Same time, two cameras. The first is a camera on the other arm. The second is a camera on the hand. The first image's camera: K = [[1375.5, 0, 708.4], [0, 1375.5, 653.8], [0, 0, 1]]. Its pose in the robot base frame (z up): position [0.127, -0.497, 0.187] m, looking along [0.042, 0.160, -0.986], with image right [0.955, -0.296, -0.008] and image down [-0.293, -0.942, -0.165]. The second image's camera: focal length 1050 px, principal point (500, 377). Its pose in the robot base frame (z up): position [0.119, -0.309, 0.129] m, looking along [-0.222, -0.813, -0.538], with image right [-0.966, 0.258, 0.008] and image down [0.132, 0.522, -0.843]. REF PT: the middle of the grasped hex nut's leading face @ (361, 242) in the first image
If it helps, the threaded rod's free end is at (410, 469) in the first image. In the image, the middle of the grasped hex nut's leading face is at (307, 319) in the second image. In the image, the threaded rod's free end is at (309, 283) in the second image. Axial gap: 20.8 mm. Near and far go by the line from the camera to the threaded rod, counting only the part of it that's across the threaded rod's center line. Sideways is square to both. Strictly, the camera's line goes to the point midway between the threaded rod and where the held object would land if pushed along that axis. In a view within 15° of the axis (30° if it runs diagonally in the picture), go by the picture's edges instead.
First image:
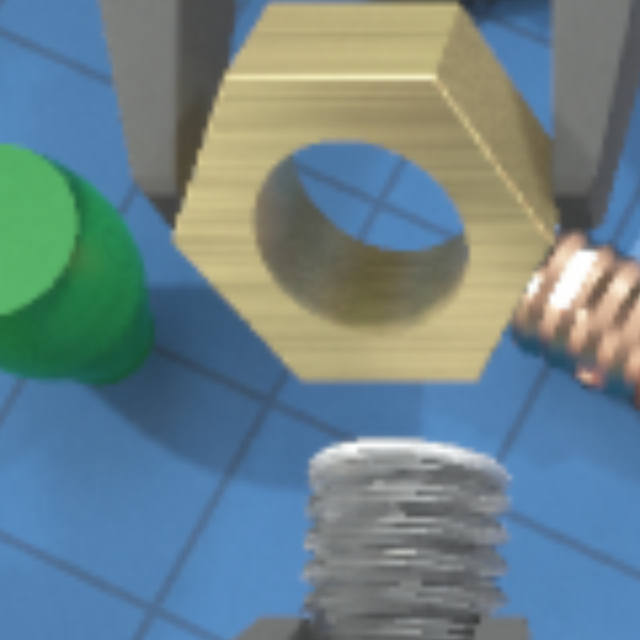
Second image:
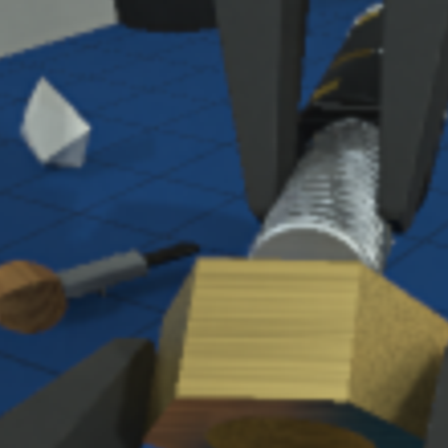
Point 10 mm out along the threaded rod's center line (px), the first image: (414, 372)
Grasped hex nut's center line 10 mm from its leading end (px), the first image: (379, 193)
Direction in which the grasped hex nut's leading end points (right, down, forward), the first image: [0.00, 0.71, -0.70]
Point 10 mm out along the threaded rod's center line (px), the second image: (296, 317)
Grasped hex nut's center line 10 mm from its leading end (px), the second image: (298, 392)
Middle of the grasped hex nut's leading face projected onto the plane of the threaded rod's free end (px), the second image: (335, 247)
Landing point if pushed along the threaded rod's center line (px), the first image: (352, 450)
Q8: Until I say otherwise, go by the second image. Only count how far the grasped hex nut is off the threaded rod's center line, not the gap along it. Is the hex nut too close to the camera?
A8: Yes.
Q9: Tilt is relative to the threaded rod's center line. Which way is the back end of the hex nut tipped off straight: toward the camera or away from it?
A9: The back end is tipped away from the camera.
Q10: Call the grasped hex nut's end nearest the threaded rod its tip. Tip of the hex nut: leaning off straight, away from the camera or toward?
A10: Toward
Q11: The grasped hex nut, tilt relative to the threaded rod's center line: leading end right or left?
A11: Left
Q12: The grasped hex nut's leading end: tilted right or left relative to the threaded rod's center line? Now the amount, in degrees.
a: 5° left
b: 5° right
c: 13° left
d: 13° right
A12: c
